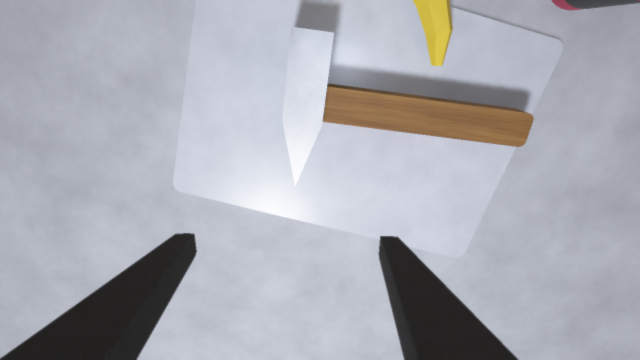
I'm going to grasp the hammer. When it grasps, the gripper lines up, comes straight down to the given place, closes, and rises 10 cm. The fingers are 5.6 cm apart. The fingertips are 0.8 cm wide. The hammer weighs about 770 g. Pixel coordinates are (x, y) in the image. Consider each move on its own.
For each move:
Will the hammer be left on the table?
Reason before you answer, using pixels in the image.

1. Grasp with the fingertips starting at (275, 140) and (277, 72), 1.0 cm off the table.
Way in: clear.
Between the pads: nothing. They close 0.3 cm to the side of it.
Answer: Yes

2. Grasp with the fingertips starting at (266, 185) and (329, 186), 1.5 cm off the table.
Way in: clear.
Between the pads: nothing. They close 0.3 cm to the side of it.
Answer: Yes
